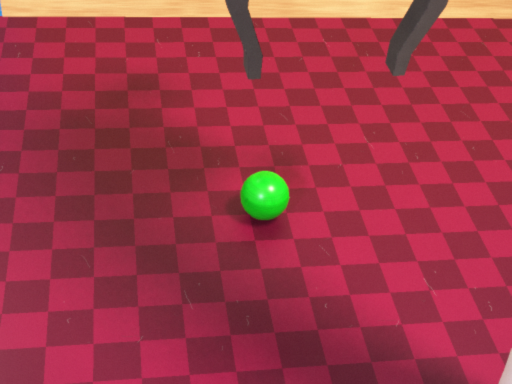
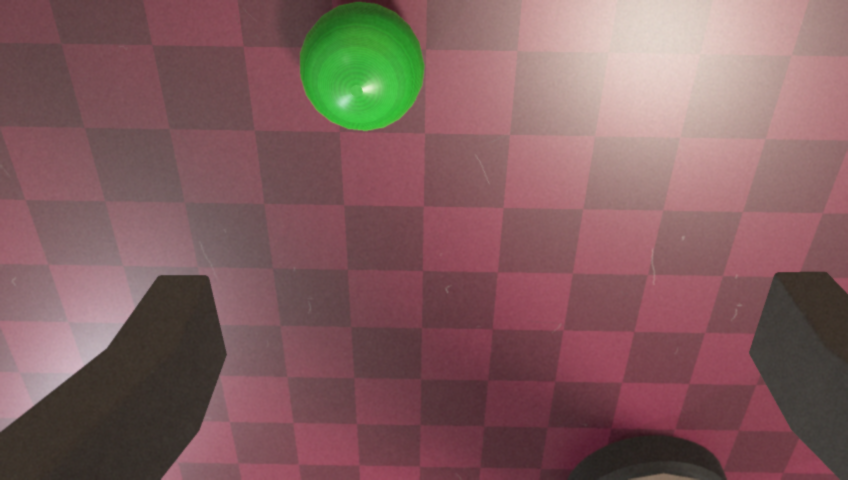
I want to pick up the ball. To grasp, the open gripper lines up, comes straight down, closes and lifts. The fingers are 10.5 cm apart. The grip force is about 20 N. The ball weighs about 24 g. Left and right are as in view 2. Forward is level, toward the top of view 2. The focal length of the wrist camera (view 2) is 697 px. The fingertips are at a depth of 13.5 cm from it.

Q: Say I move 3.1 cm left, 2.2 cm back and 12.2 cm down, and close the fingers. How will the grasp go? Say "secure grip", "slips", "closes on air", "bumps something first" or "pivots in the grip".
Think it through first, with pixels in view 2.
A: Open fingertips: (230, 144) and (522, 142)
Their height above the table: 2.8 cm
Way in: clear.
The fingers overlap it by 0.8 cm from their tips.
They meet a corner or a slope.
That's too steep for friction to hold.
Answer: slips

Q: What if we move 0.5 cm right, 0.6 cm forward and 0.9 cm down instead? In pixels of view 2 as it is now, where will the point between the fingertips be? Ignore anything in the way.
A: (513, 261)

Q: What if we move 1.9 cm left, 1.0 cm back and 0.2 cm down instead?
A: (393, 348)

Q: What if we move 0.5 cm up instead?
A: (489, 333)

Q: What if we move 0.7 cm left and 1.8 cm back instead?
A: (447, 384)

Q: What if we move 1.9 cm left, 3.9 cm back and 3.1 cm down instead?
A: (398, 354)
